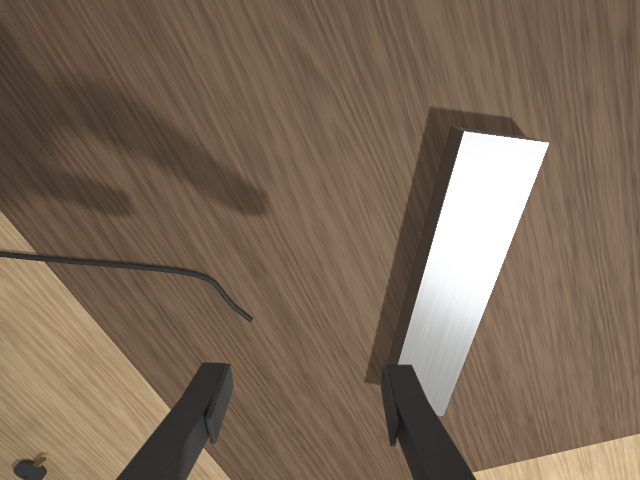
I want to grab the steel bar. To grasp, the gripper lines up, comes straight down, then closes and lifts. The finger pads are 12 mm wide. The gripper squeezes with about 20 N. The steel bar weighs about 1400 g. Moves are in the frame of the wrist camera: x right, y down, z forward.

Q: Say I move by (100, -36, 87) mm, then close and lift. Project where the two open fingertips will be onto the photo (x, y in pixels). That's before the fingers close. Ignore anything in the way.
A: (421, 267) and (513, 267)

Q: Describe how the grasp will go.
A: A finger hits the steel bar on the way in.
